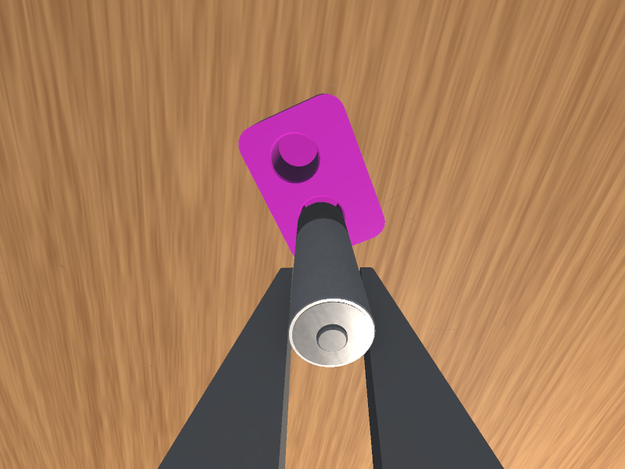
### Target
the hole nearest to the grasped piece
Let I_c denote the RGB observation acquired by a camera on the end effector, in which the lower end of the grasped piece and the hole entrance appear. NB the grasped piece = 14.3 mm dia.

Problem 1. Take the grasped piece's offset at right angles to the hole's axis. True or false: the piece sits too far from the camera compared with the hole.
False
